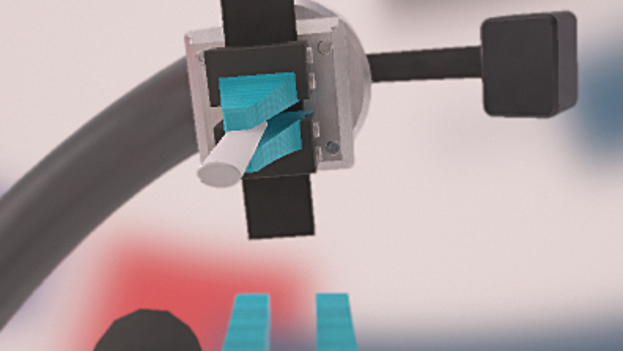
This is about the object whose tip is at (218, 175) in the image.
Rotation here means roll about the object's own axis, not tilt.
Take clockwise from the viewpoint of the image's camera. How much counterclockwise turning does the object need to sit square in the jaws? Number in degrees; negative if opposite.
10
